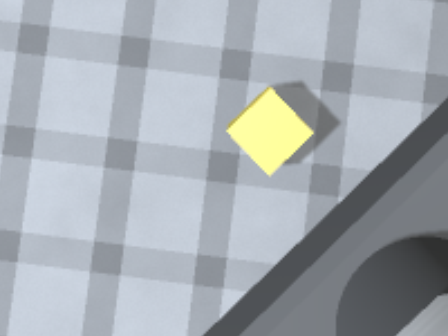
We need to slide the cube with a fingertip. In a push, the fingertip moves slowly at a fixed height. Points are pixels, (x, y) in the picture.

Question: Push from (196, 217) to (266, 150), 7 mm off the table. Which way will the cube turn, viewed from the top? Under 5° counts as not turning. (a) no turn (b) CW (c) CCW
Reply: c
